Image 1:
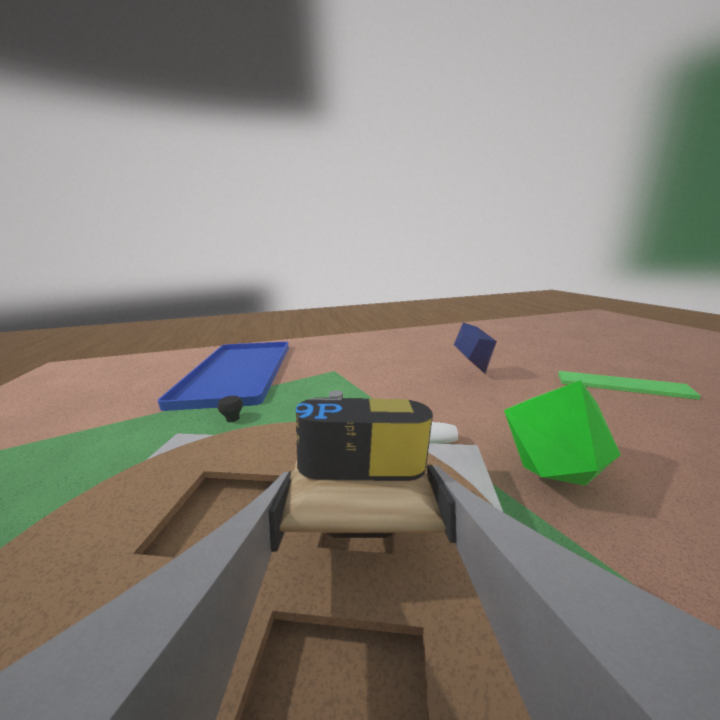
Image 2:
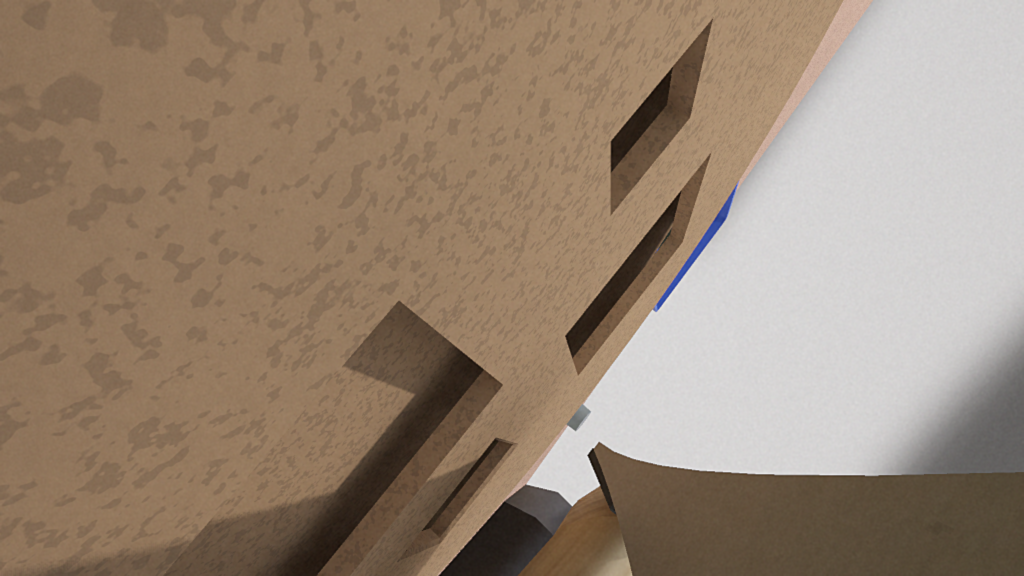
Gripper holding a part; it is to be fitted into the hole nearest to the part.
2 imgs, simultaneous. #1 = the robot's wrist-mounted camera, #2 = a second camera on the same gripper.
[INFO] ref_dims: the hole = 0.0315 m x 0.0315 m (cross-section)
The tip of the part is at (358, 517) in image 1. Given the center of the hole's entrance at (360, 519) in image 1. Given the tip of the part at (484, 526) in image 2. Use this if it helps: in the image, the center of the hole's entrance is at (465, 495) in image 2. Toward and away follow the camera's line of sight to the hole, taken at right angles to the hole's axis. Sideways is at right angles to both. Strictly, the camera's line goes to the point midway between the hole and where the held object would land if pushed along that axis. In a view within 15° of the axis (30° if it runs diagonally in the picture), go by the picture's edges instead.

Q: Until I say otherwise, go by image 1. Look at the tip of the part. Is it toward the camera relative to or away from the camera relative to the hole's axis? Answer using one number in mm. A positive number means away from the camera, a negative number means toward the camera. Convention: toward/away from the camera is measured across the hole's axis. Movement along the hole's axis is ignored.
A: -7.8
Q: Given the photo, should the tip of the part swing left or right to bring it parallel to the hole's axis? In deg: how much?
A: right, 5°
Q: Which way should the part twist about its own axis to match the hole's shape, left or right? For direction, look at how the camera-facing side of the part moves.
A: left
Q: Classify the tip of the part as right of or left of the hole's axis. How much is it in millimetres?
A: left, 0.5 mm
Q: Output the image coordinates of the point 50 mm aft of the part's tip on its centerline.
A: (364, 416)
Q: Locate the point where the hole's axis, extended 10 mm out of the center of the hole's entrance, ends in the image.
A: (359, 502)
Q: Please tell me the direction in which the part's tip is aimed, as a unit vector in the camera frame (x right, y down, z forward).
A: [-0.04, 0.95, 0.31]
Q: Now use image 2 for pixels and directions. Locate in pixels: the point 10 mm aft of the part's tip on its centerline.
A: (516, 560)
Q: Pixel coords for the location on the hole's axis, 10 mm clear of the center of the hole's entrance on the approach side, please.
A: (496, 523)
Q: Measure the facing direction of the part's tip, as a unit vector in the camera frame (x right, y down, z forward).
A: [-0.72, -0.64, 0.28]
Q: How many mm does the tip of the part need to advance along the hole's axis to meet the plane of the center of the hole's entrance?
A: 9.2 mm
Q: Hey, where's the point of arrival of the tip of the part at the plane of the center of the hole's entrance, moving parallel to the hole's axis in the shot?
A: (455, 499)
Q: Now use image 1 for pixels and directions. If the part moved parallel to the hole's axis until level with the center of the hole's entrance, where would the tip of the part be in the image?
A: (359, 533)
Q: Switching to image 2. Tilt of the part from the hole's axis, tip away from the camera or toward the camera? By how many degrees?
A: toward, 3°
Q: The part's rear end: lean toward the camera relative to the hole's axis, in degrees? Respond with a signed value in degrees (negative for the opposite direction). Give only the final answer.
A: -3
